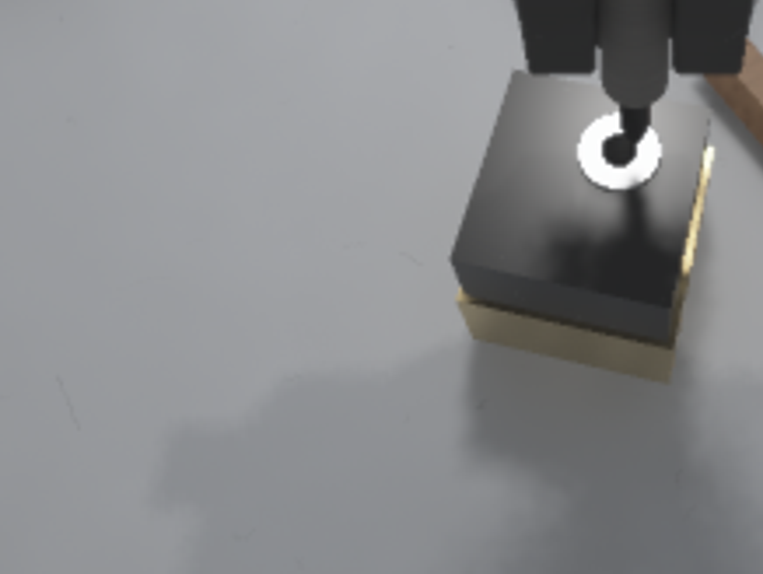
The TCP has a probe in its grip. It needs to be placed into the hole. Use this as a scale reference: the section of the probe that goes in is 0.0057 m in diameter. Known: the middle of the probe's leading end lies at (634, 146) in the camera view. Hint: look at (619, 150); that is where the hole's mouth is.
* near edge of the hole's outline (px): (619, 168)
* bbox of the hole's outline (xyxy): [599, 132, 638, 168]
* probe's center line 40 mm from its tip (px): (634, 31)
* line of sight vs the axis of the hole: 26°
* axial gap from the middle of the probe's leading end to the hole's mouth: 5 mm
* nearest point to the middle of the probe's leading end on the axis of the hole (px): (619, 137)
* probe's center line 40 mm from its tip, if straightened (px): (635, 32)
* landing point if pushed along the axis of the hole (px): (634, 158)
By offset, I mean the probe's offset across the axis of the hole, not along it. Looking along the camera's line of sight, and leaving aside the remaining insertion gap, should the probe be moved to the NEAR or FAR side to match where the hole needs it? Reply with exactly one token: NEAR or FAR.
FAR
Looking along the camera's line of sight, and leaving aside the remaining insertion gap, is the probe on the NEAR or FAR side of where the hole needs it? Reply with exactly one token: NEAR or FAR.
NEAR
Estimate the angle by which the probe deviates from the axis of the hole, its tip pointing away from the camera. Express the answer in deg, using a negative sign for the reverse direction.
0
